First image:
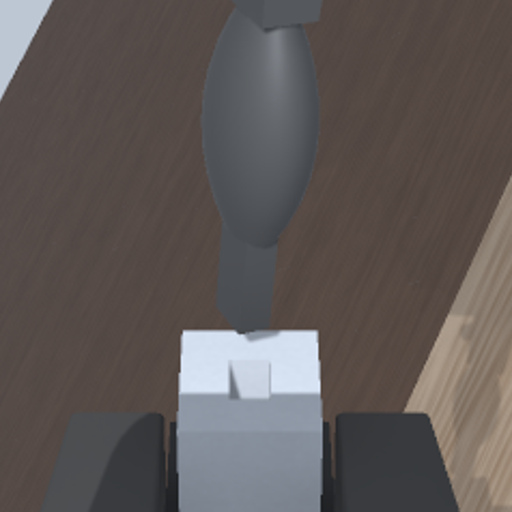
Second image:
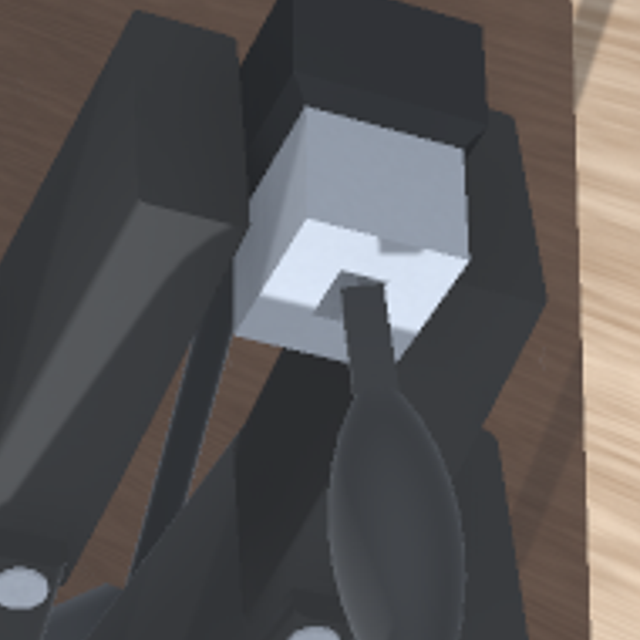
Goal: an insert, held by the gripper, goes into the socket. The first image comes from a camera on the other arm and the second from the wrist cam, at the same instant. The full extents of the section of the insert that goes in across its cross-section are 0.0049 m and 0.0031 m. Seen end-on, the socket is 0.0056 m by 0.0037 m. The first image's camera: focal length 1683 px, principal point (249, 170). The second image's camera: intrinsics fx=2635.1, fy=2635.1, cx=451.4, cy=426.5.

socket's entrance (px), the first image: (249, 379)
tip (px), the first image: (242, 318)
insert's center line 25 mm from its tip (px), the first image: (264, 68)
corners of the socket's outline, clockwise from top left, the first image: (229, 360), (270, 360), (271, 399), (228, 399)
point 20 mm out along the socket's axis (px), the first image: (249, 190)
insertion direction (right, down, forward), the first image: [0.00, 0.85, 0.52]
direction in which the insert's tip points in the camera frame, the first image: [-0.08, 0.87, 0.48]
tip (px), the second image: (363, 306)
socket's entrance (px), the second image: (349, 298)
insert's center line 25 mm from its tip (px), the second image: (405, 604)
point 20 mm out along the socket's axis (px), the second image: (355, 528)
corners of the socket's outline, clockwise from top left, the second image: (340, 270), (388, 282), (358, 326), (311, 314)
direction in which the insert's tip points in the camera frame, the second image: [-0.13, -0.80, 0.58]
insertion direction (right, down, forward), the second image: [-0.04, -0.81, 0.58]
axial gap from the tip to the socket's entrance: 4 mm
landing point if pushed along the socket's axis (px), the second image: (362, 263)
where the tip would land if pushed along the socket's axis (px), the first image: (242, 351)
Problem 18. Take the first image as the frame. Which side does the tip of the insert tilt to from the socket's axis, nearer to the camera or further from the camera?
nearer
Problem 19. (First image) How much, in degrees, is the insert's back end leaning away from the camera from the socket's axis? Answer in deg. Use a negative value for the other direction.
3
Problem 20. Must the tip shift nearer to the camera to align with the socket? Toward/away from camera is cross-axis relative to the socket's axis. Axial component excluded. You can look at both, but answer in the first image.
yes
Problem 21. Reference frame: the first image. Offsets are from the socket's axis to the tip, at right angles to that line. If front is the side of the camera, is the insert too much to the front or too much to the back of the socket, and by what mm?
Too much to the back, 4 mm.
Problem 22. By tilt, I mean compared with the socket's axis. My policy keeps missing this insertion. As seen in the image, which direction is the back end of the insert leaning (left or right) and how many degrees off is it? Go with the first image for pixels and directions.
Right, 4 degrees
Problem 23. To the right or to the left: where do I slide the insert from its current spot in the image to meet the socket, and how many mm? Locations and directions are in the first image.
To the right, 1 mm
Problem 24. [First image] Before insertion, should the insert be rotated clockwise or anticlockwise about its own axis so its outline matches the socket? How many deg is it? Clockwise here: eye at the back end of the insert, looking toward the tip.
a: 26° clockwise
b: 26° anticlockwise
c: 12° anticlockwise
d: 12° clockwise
a
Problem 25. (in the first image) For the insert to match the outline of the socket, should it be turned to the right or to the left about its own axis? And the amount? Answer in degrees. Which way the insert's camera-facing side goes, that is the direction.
left, 26°
